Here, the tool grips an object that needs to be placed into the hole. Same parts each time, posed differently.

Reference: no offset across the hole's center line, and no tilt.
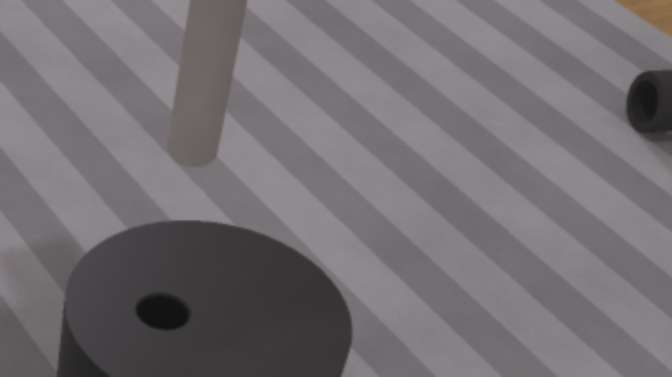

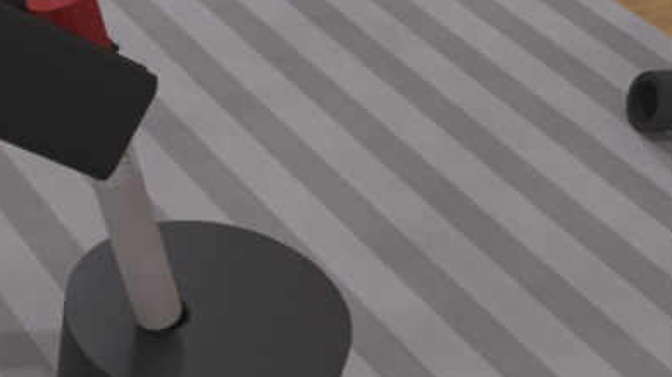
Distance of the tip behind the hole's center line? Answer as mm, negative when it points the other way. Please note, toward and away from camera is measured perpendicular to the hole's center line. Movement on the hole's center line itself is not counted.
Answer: -3.9
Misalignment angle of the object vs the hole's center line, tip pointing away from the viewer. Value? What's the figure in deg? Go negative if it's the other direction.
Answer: -2
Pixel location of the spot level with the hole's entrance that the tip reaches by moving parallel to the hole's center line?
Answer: (158, 322)

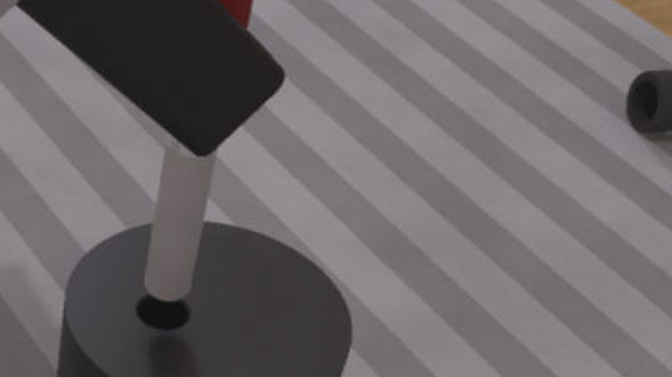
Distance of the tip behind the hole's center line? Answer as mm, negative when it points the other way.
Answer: -0.1
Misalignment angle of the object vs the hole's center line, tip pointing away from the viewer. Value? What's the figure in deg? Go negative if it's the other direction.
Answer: 0
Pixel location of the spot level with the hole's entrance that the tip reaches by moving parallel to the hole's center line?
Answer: (162, 311)

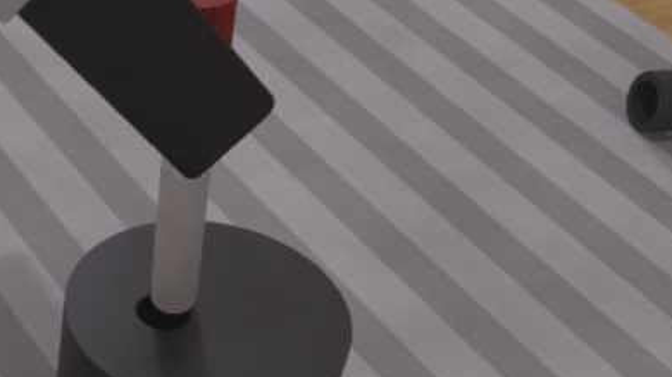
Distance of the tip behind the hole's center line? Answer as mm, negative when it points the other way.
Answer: 3.7
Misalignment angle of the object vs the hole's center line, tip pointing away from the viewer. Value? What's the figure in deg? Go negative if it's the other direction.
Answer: 3
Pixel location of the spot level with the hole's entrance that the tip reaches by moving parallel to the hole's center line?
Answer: (172, 301)

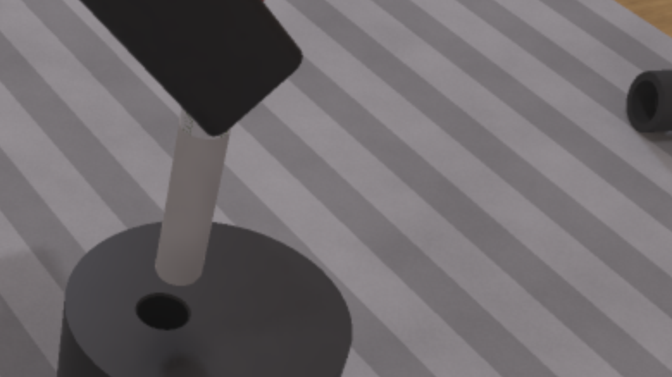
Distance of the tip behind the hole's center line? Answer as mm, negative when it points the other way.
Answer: 0.9
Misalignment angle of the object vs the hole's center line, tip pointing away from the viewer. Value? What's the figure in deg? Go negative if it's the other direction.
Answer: 0
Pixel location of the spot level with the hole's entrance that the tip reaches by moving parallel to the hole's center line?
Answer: (171, 309)

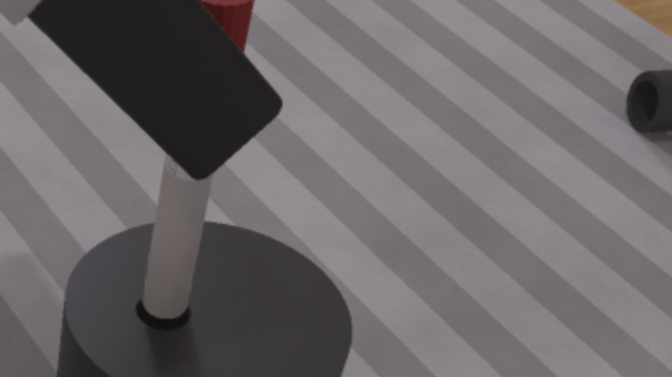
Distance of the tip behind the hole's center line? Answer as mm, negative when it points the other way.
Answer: 1.9
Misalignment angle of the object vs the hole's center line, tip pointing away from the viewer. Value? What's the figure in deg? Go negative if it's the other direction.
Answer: 0
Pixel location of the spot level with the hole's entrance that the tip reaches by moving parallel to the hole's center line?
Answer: (164, 305)

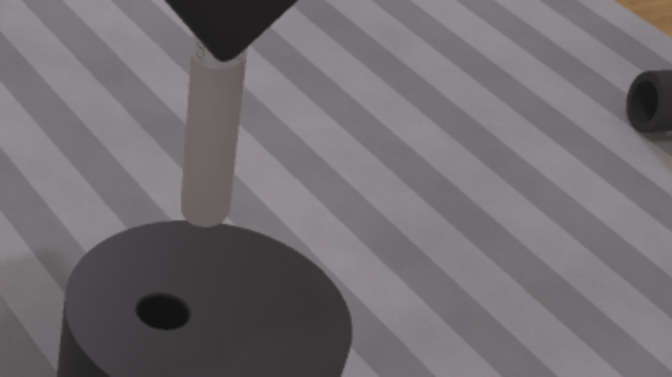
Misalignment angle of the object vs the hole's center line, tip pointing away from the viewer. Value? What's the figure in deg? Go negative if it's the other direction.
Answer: 3
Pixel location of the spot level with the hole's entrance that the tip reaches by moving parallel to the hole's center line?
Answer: (185, 313)
